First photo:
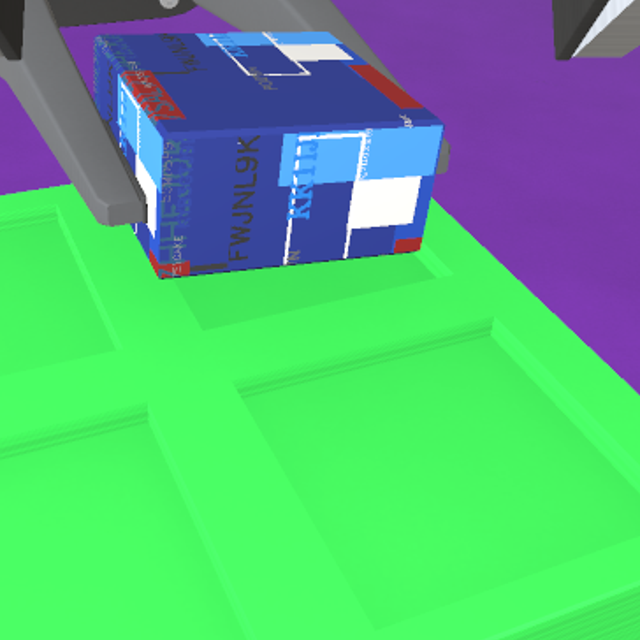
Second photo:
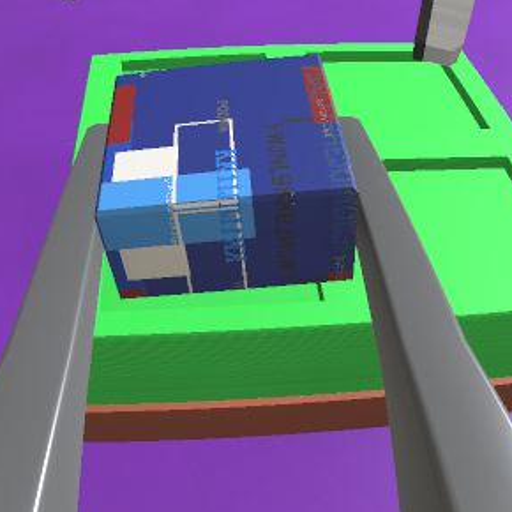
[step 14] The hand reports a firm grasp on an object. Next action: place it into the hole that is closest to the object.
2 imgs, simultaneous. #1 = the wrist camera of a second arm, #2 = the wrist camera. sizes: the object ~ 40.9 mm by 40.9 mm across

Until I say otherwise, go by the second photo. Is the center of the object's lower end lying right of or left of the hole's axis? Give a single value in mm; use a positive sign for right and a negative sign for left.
5.3

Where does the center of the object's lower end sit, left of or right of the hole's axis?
right

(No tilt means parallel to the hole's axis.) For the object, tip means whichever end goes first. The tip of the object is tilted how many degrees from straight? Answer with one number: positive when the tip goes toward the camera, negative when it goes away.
-3°

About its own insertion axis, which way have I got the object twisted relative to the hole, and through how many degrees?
Clockwise, through 2 degrees.

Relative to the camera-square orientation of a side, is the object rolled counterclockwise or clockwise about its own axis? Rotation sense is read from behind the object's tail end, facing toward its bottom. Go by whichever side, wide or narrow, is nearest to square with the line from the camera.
clockwise

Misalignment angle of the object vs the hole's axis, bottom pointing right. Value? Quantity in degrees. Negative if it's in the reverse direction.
5
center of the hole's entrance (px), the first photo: x=280, y=231
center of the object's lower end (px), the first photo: x=248, y=204
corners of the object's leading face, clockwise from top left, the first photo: x=99, y=161, x=312, y=148, x=412, y=252, x=161, y=279
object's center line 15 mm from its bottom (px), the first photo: x=256, y=116
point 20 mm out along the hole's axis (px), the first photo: x=285, y=119
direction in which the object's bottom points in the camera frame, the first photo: [-0.11, 0.84, 0.53]
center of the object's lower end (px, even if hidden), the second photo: x=232, y=211
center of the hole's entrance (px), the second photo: x=205, y=229
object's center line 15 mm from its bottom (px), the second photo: x=224, y=151
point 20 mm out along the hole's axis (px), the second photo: x=201, y=147
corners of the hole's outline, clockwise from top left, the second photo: x=109, y=172, x=293, y=162, x=324, y=300, x=95, y=311
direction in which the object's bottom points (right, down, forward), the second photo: [0.16, 0.68, 0.71]
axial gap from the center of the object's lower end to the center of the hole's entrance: 5.4 mm
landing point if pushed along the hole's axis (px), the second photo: x=232, y=232
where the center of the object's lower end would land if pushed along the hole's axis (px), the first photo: x=247, y=233

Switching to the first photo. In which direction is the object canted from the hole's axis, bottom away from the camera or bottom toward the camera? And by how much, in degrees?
4 degrees toward

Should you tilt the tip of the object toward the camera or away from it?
away

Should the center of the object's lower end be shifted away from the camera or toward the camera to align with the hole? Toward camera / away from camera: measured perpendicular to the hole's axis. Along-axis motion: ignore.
away

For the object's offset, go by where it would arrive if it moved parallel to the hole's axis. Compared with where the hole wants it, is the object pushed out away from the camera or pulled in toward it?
Pulled in
